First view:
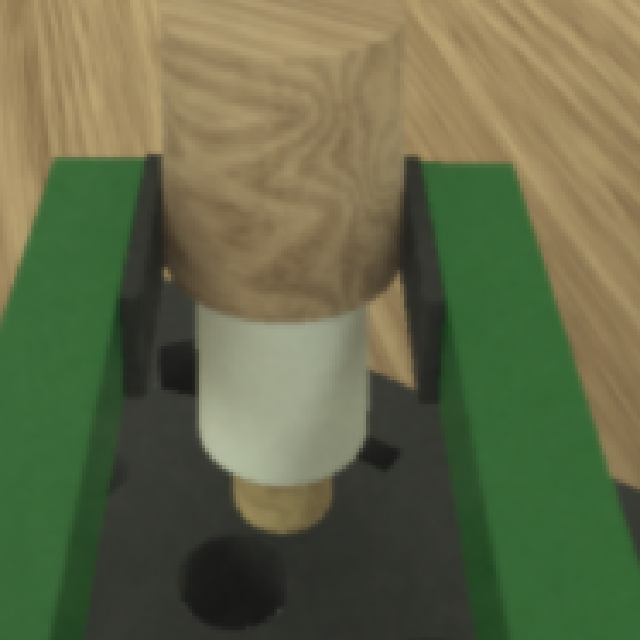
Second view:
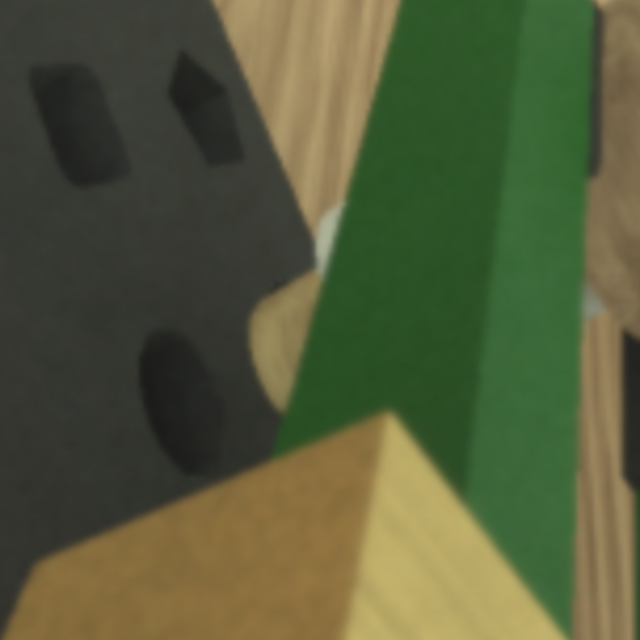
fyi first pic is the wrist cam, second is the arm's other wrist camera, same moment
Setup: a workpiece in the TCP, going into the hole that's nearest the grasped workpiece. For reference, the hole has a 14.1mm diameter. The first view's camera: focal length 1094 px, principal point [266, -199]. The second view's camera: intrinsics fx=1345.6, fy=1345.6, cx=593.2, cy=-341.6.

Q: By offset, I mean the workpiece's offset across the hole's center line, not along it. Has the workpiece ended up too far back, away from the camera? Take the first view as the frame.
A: Yes
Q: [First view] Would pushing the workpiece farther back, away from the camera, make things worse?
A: Yes
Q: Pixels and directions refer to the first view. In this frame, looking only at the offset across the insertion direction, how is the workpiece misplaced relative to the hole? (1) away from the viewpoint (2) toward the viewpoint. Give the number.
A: 1
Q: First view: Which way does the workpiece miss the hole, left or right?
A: right
